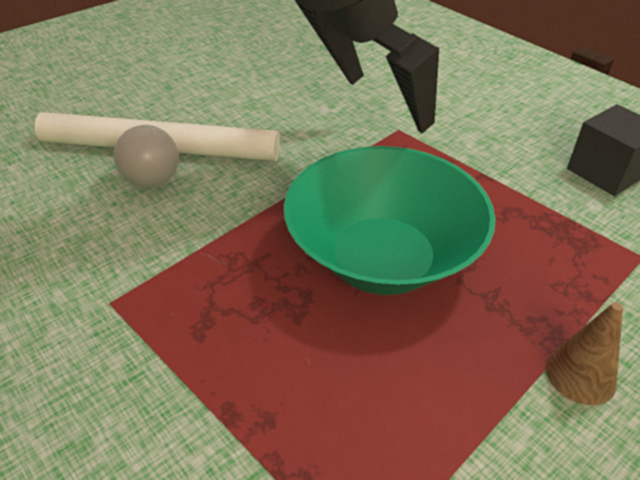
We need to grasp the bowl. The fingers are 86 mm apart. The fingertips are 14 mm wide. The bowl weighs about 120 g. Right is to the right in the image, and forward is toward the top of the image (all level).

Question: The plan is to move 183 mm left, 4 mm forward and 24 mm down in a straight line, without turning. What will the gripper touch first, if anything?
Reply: Nothing
